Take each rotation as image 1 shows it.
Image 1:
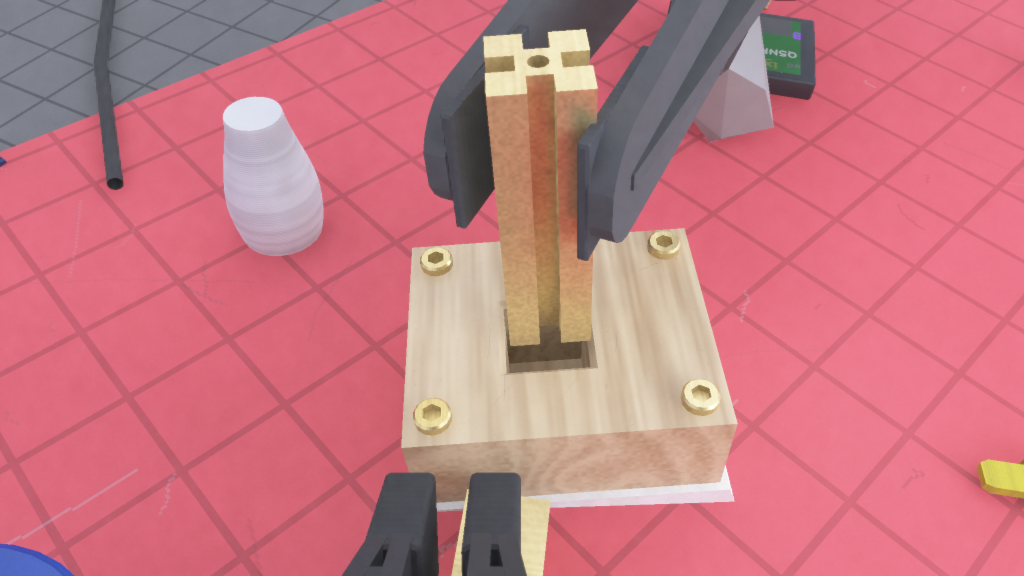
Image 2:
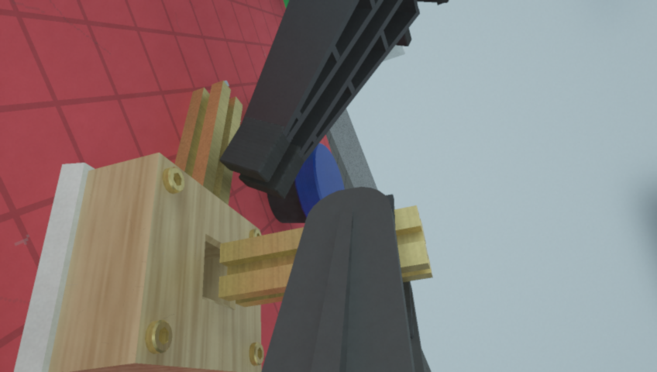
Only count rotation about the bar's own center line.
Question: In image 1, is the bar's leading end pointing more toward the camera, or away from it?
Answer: away

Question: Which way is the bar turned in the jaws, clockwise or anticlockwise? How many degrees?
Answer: anticlockwise, 27.0°
